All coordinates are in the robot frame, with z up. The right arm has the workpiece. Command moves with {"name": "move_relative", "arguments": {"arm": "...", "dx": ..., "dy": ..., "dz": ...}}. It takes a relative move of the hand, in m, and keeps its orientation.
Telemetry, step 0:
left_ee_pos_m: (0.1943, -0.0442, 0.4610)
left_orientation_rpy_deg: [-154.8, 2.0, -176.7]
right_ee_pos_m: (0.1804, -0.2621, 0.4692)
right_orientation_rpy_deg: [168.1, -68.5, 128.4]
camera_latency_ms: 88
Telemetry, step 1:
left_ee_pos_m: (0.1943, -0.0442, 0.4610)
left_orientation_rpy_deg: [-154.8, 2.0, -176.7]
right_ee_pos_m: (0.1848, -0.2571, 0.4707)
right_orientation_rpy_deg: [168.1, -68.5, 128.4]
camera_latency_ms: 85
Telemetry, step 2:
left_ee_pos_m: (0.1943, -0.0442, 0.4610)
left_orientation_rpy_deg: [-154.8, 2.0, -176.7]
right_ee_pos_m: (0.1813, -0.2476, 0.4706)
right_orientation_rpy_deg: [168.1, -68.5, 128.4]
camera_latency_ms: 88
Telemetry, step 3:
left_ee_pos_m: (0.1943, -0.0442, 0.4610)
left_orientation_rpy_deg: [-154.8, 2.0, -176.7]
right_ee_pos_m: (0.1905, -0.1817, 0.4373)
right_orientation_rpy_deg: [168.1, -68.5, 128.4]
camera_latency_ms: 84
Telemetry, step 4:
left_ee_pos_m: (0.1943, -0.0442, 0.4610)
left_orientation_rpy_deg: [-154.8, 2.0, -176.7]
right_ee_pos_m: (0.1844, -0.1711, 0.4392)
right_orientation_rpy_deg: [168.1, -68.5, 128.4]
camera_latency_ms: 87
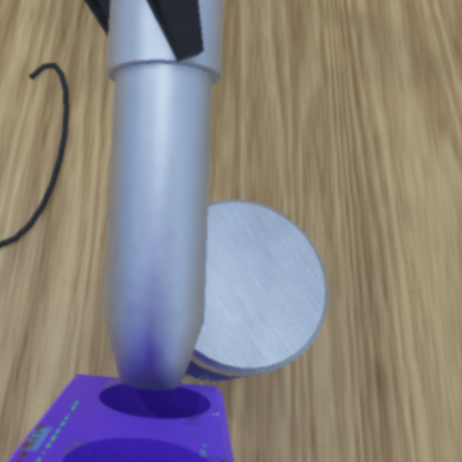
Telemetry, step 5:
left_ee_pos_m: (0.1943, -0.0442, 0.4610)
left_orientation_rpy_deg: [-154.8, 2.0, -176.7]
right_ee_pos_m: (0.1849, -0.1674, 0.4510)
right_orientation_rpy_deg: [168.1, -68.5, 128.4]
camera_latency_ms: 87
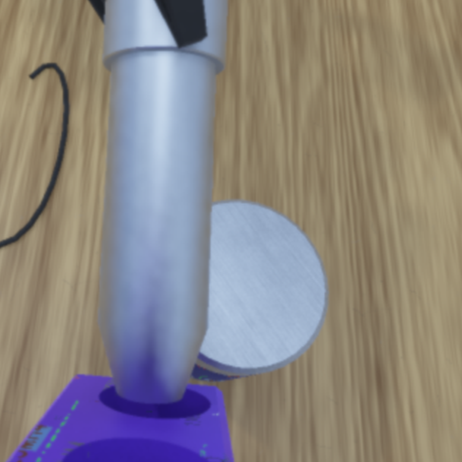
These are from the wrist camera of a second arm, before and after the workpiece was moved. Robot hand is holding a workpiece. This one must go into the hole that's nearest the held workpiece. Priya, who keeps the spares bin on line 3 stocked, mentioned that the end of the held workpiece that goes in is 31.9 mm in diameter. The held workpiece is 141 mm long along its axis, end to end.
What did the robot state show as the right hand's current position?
(0.1849, -0.1674, 0.4510)
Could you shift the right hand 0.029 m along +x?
{"name": "move_relative", "arguments": {"arm": "right", "dx": 0.0290, "dy": 0.0000, "dz": 0.0000}}
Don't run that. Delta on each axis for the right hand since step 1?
(0.0001, 0.0897, -0.0197)
